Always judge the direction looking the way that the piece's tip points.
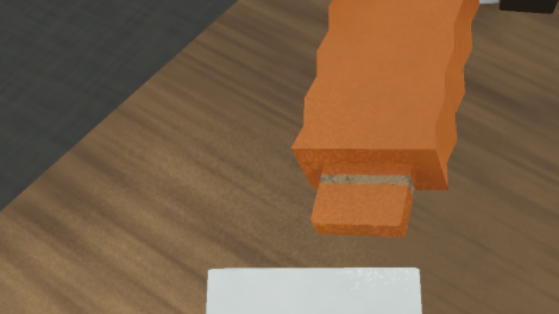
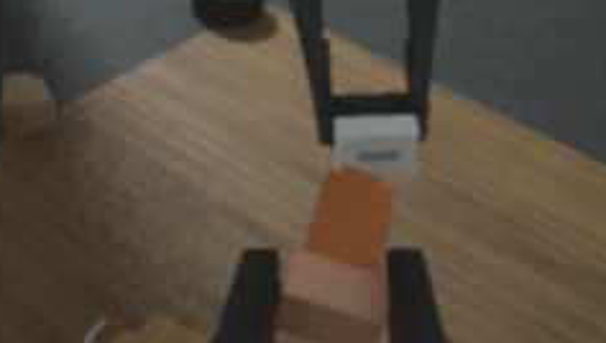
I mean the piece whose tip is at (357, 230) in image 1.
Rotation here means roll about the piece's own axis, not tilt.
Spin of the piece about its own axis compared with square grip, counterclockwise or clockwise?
clockwise
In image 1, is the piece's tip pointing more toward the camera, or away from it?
toward
